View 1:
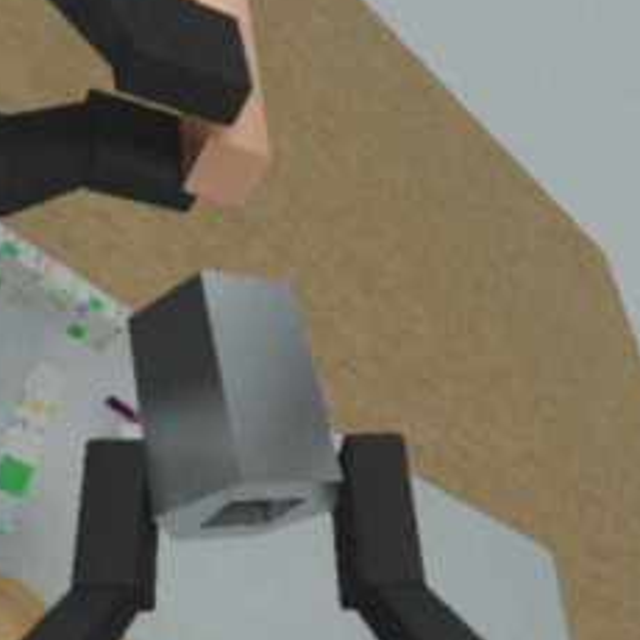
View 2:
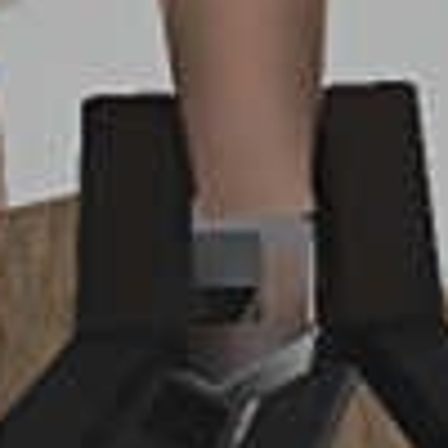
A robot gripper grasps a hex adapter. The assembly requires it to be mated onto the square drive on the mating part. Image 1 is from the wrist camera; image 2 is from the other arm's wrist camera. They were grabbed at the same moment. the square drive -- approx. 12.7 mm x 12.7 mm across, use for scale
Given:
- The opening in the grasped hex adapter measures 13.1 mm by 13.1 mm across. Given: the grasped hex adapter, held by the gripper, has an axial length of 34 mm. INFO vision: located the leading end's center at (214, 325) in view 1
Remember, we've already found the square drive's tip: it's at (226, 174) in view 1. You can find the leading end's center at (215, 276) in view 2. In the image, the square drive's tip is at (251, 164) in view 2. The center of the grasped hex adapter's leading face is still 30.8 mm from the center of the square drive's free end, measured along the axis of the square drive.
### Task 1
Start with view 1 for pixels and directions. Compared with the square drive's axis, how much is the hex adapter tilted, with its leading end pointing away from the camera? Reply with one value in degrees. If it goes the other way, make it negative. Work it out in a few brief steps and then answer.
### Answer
Leading end at (214, 325)
30 mm back along its center line: (246, 488)
If it were straight, that would be at (227, 488)
The difference has a component of 2.6 px away from the camera
At about 2.21 px/mm, that's 2.6 / 2.21 = 1.2 mm
Its tail end leans asin(1.2 / 30) = 2° that way, so its leading end points towards the camera
Answer: -2
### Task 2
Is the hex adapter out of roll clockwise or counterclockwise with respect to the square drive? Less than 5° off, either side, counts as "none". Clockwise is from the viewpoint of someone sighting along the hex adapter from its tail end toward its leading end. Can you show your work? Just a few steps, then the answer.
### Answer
Across its leading end, its midline runs from (132, 317) to (287, 332)
Matched to the square drive, that would run from (133, 315) to (286, 334)
So it's rolled about 2° counterclockwise
Answer: none
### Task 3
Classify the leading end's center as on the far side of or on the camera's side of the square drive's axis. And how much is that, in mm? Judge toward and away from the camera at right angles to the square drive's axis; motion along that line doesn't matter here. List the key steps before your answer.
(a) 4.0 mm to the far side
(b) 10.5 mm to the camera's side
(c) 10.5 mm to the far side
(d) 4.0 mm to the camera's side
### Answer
View 1: leading end at (214, 325), square drive at (226, 174)
View 2: leading end at (215, 276), square drive at (251, 164)
Let g be the gap along the axis, d the offset away from view 1's camera, and s the offset to the right in view 1
s ≈ -4.6 mm
In view 1 it looks 23.4 mm out along the axis: 0.67 g + 0.75 d + 0.02 s = 23.4
In view 2 it looks 15.4 mm out along the axis: 0.44 g - 0.43 d - 0.79 s = 15.4
Solving: g = 30.6 mm, d = 4.0 mm
Answer: a
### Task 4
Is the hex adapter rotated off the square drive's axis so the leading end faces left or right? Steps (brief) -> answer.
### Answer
Leading end at (214, 325)
30 mm back along its center line: (246, 488)
If it were straight, that would be at (227, 488)
The difference has a component of 18.6 px right
At about 6.52 px/mm, that's 18.6 / 6.52 = 2.9 mm
Its tail end leans asin(2.9 / 30) = 6° that way, so its leading end points left
Answer: Left
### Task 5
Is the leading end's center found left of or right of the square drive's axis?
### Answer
Left
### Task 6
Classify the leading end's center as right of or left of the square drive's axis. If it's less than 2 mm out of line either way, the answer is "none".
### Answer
Left
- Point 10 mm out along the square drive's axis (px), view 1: (230, 214)
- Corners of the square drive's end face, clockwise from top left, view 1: (209, 135), (272, 158), (241, 208), (182, 190)
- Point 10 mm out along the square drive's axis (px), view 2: (253, 200)
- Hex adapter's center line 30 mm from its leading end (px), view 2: (226, 318)
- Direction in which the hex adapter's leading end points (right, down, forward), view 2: [-0.05, -0.37, -0.93]
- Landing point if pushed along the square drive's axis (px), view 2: (201, 184)
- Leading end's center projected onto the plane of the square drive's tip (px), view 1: (204, 193)
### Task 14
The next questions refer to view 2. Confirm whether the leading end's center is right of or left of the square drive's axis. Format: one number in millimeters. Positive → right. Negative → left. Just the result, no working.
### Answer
-5.8
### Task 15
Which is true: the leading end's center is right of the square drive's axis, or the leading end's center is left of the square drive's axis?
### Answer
Left
